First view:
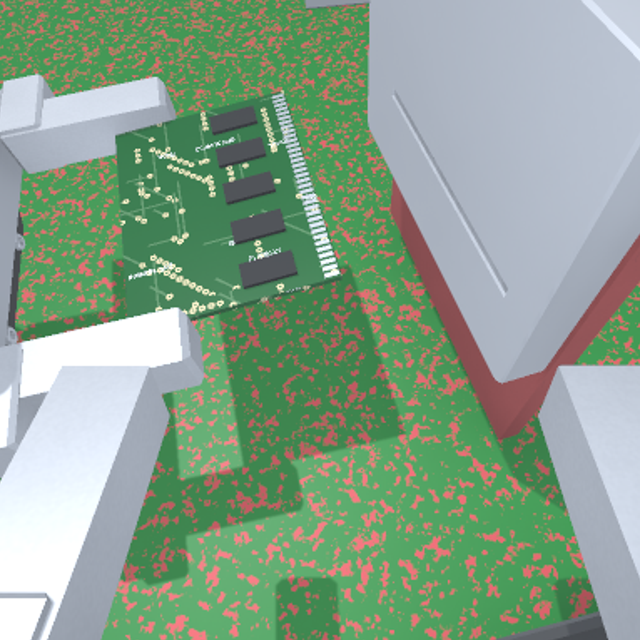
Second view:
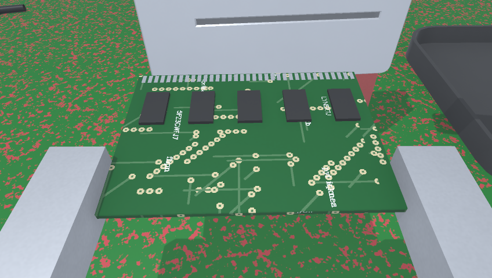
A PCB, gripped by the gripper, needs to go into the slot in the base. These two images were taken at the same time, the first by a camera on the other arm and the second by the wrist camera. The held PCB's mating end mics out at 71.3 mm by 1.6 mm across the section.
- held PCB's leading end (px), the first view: [309, 174]
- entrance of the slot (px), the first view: [441, 178]
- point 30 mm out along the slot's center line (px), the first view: [326, 207]
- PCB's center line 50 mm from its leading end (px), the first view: [129, 223]
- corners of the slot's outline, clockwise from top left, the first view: [393, 89], [504, 285], [502, 291], [393, 97]
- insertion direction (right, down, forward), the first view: [0.95, -0.27, 0.12]
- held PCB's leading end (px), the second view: [246, 75]
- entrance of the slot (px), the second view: [289, 18]
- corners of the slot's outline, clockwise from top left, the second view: [197, 19], [378, 12], [377, 18], [198, 25]
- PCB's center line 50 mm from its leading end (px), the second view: [251, 206]
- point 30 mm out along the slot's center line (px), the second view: [304, 57]
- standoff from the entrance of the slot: 29.6 mm
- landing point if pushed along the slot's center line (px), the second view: [241, 35]
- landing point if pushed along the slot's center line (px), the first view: [412, 149]
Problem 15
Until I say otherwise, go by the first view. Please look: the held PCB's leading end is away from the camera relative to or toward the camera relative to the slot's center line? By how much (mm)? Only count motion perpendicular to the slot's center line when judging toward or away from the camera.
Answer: away, 17.5 mm
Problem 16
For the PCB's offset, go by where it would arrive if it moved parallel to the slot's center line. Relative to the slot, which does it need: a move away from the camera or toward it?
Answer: toward
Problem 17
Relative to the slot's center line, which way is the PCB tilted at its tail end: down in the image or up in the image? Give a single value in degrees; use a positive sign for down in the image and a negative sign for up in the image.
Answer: 2
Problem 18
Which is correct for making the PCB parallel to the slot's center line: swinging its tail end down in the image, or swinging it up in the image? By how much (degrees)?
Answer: up, 2°
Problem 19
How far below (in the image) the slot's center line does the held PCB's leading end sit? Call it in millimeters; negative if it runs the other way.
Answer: -8.7
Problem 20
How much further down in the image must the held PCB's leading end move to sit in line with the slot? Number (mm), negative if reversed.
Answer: 8.7
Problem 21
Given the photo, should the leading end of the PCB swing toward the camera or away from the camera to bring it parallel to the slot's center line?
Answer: away
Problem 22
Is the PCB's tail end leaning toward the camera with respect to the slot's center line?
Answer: no
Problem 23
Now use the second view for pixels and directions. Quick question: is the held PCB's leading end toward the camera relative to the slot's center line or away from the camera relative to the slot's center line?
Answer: away
